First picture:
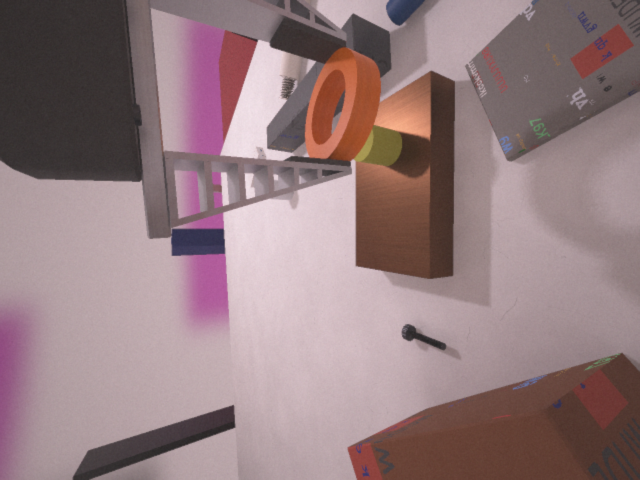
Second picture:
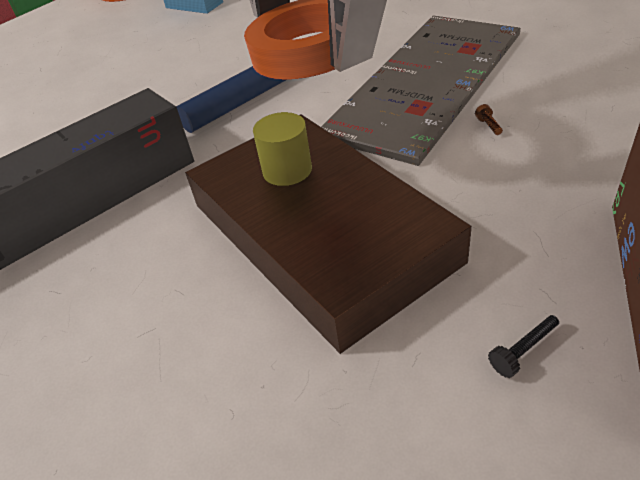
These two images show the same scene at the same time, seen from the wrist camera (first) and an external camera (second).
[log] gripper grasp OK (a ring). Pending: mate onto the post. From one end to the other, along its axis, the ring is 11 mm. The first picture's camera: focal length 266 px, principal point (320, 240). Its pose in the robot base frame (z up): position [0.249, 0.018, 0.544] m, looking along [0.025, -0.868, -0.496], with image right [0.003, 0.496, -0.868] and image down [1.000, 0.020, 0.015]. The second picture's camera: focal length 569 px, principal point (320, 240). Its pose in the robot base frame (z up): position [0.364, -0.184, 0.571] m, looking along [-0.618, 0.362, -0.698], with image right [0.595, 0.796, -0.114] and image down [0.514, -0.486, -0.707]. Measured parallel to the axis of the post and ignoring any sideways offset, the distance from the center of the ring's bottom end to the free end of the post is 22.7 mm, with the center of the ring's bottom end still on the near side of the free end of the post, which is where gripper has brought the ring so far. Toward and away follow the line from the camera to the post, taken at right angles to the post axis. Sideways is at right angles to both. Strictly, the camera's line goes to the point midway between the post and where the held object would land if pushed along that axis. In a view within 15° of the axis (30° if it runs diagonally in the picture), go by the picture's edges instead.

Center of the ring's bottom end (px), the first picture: (348, 115)
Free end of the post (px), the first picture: (360, 142)
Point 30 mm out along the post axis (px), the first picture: (312, 132)
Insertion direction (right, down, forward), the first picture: [0.87, -0.01, 0.50]
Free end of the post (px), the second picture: (278, 126)
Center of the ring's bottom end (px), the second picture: (310, 49)
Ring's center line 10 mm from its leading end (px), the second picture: (304, 22)
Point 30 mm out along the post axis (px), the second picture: (264, 52)
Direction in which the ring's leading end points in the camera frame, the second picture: [0.20, 0.72, 0.66]
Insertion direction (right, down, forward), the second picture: [0.11, 0.71, 0.70]
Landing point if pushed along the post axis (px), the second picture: (317, 104)
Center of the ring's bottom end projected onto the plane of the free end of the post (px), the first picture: (387, 126)

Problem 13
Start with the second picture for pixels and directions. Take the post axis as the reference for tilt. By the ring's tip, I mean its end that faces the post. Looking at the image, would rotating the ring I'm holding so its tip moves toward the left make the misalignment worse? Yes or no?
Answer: No

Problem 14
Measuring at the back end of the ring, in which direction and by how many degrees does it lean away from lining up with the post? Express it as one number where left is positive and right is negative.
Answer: +5°

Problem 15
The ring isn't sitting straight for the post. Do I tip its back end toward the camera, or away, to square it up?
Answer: Toward

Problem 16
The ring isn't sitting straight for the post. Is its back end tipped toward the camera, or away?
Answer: Away

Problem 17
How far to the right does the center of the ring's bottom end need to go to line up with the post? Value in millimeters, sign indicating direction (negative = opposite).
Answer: -16.1

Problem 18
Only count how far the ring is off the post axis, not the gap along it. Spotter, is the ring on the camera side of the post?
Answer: No
